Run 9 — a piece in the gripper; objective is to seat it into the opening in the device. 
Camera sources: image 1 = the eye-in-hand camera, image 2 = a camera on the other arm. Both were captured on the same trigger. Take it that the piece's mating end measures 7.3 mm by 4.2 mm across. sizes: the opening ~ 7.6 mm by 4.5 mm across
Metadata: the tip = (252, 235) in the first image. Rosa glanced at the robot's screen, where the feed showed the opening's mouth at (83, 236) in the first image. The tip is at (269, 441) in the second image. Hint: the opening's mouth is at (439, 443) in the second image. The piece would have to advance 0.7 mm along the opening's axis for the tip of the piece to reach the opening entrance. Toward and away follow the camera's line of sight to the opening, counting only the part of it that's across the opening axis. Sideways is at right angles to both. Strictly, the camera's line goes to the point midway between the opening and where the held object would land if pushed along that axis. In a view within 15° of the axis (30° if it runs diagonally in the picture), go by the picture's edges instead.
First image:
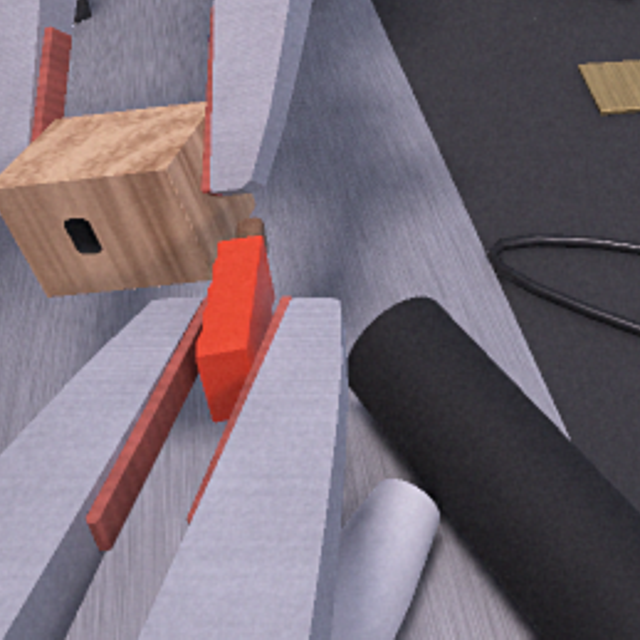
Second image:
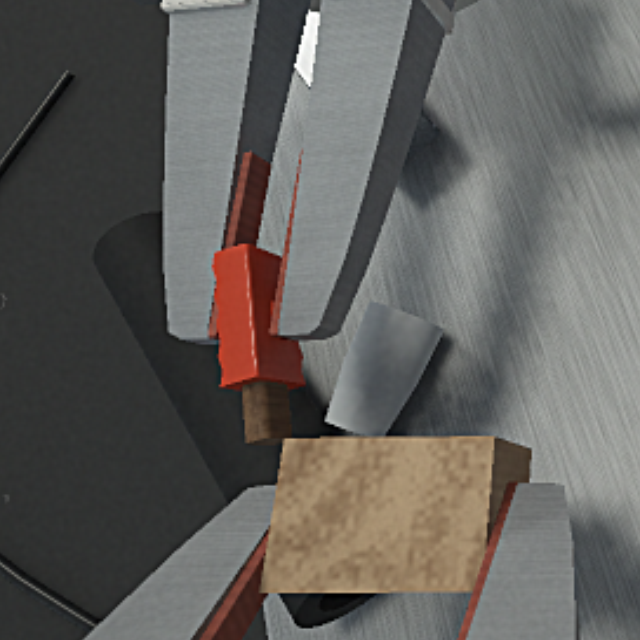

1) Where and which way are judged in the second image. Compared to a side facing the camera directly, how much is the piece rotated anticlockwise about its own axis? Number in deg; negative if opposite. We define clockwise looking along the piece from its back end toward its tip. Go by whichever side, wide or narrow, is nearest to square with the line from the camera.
-35
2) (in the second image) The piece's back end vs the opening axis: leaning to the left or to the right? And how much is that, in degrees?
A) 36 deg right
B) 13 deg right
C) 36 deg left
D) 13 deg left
D
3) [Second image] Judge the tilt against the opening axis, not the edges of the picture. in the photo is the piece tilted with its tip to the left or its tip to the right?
right
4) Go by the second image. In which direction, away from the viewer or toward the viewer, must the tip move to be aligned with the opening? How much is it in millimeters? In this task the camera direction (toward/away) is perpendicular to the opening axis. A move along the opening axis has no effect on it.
toward, 14.2 mm
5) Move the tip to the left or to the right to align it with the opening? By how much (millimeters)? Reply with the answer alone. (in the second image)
right, 24.6 mm
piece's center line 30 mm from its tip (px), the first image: (231, 374)
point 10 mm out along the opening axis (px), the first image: (49, 279)
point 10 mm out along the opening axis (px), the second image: (446, 379)
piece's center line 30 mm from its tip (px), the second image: (254, 268)
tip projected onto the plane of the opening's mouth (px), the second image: (269, 446)
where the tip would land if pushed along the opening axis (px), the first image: (254, 232)
